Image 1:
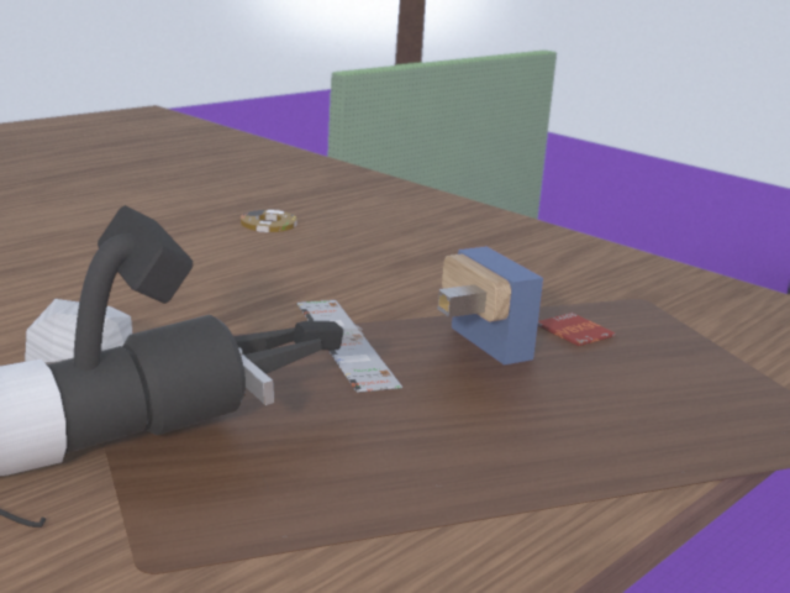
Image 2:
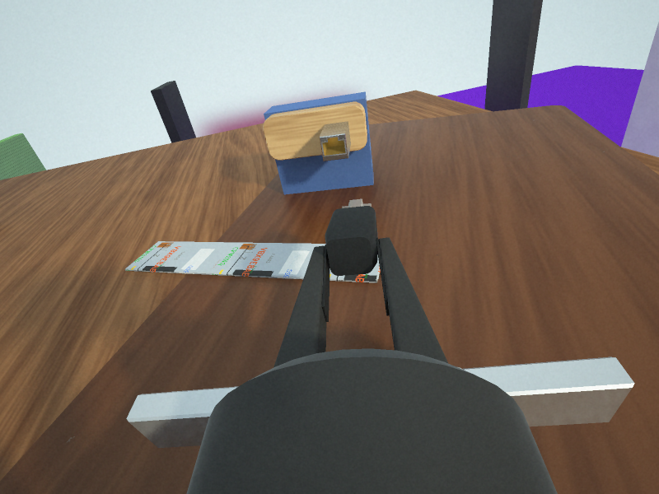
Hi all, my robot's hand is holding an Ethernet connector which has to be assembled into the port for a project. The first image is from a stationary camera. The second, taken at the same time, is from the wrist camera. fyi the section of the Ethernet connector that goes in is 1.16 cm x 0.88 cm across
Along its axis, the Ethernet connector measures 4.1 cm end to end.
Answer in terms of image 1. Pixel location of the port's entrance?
(443,303)
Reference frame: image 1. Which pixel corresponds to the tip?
(358,335)
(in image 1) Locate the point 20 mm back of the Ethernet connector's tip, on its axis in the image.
(329,335)
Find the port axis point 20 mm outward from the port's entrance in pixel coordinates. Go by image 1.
(417,307)
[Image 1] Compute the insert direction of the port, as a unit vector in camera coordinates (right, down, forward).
[0.87, -0.12, 0.47]
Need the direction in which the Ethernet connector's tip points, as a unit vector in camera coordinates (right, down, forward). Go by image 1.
[0.86, 0.03, 0.52]
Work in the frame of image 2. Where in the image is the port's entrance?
(334,147)
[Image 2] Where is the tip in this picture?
(357,212)
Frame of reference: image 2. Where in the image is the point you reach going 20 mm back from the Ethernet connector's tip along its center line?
(354,230)
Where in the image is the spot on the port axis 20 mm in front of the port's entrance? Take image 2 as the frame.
(330,160)
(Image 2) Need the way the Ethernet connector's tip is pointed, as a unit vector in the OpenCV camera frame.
[0.13, -0.42, 0.90]
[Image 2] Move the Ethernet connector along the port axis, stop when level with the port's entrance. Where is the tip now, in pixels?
(361,155)
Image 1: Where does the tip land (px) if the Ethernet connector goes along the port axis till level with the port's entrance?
(455,320)
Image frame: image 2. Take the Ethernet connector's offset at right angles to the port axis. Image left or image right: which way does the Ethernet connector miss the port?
Image right
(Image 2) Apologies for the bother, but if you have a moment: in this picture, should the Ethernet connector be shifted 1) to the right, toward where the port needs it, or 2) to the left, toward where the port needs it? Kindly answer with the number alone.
2
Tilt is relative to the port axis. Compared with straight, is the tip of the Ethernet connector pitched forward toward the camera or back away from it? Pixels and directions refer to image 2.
The tip is pitched back away from the camera.
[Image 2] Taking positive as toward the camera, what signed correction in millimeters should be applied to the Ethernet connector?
+1 mm
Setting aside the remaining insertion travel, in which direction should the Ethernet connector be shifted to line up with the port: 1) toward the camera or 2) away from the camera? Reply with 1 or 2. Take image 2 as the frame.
1
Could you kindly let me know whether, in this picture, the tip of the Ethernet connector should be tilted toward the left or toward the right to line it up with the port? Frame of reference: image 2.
The tip should be tilted toward the left.
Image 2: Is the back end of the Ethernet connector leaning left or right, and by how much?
Left, 3°
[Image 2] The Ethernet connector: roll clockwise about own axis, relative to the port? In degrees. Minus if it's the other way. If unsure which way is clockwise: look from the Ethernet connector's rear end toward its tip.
-1
